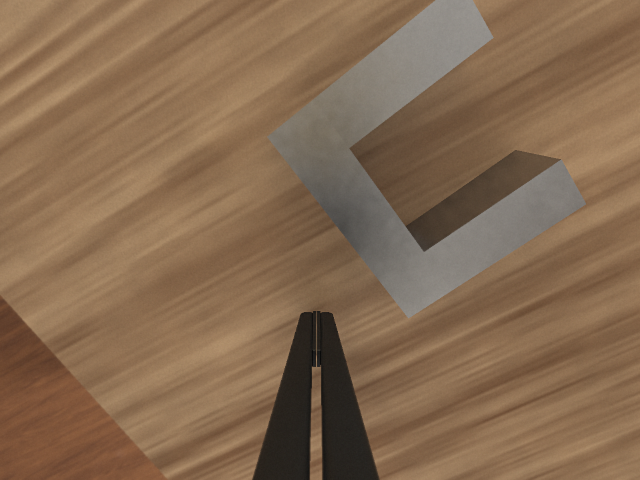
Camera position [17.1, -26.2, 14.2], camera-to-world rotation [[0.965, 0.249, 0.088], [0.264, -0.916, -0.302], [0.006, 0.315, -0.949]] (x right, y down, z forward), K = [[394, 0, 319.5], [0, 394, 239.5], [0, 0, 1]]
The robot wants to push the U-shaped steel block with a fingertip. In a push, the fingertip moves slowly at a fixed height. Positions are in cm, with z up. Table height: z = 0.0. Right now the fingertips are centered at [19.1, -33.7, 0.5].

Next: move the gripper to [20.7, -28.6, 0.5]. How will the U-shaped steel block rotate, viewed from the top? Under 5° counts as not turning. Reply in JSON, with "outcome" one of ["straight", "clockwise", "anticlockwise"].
{"outcome": "anticlockwise"}
